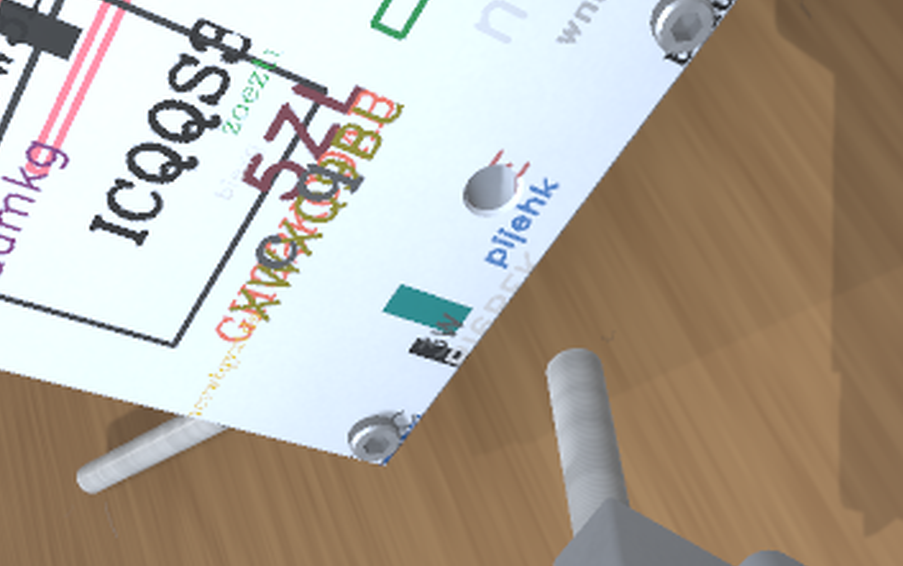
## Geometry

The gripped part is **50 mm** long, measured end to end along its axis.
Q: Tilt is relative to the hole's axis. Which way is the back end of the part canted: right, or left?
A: It's canted left.
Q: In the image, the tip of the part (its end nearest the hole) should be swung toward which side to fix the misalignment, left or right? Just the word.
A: left
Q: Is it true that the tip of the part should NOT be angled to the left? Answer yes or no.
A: no
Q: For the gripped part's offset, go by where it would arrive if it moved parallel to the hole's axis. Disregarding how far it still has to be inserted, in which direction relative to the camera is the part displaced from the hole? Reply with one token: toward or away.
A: toward
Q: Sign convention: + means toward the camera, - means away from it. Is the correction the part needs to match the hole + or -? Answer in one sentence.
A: The correction is -.
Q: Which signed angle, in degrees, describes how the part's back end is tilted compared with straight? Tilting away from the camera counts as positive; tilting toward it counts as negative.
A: -7°
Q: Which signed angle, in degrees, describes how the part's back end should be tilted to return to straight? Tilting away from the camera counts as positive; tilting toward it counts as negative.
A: +7°
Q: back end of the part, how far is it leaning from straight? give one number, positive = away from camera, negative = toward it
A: -7°
